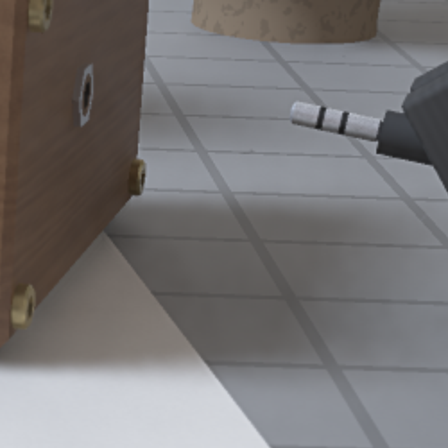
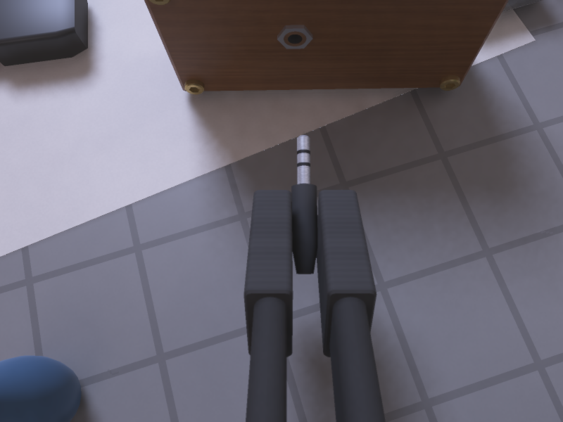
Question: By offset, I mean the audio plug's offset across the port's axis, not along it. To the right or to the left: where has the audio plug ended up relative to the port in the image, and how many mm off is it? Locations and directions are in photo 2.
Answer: To the right, 2.1 mm
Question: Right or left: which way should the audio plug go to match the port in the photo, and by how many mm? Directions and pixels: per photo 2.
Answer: Left, 2.1 mm
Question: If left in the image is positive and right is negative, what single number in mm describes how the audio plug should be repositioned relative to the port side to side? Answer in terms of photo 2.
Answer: +2.1 mm
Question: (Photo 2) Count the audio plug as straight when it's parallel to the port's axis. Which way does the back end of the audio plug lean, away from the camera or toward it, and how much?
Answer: Away from the camera, 7 degrees.
